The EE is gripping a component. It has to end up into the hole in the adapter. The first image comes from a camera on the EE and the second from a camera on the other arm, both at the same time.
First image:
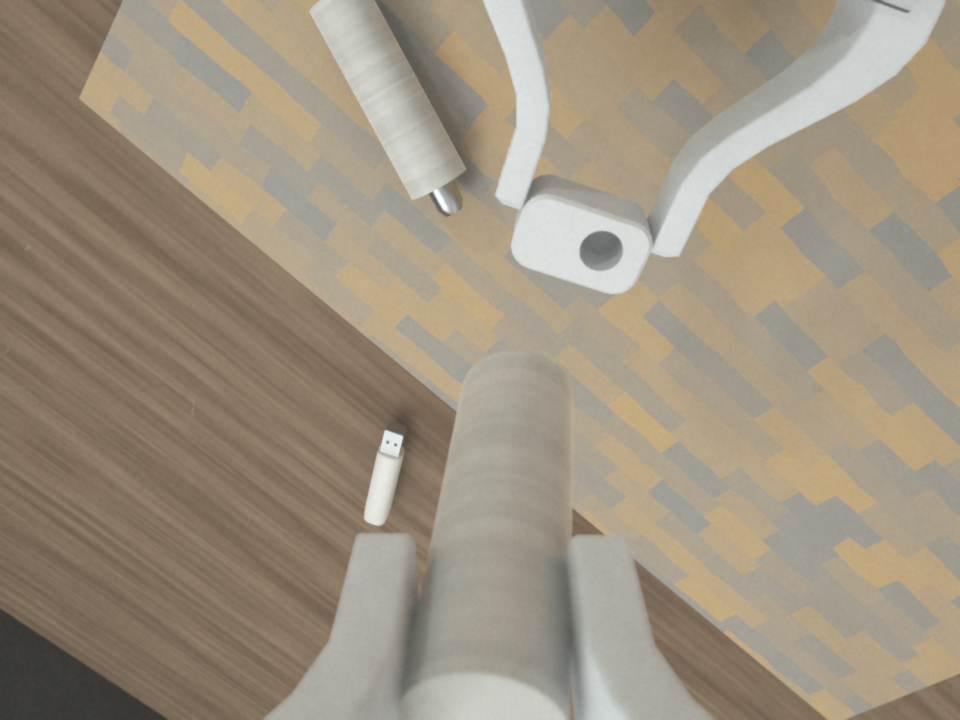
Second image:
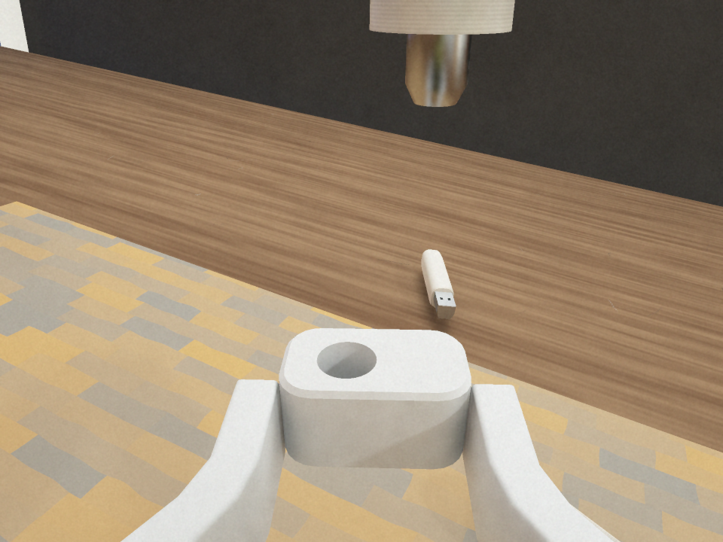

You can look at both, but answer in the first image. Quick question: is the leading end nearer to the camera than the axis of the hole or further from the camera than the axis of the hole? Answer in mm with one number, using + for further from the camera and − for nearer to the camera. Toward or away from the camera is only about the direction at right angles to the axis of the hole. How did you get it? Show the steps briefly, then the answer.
The first image: leading end at [520, 367], hole at [601, 251]
The second image: leading end at [434, 102], hole at [346, 359]
Let g be the gap along the axis, d the offset away from the first image's camera, and s the offset to the right in the first image
s ≈ -17.2 mm
In the first image it looks 20.5 mm out along the axis: 0.39 g + 0.91 d + 0.12 s = 20.5
In the second image it looks 39.4 mm out along the axis: 0.8 g + 0.58 d - 0.17 s = 39.4
Solving: g = 40.1 mm, d = 7.6 mm
Final answer: 7.6

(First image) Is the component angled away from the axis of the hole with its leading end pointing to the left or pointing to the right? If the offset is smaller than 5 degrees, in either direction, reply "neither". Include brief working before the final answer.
Leading end at [520, 367]
50 mm back along its center line: [499, 562]
If it were straight, that would be at [499, 562]
The difference has a component of 0.0 px to the right
At about 7.28 px/mm, that's 0.0 / 7.28 = 0.0 mm
Its back end leans asin(0.0 / 50) = 0° that way
Final answer: neither
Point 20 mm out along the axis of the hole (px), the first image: [605, 288]
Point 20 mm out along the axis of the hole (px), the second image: [345, 255]
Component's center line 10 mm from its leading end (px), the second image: [439, 33]
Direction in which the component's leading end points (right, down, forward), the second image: [0.00, 0.88, 0.47]
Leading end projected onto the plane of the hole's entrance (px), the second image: [421, 320]
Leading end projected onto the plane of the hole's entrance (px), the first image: [529, 279]
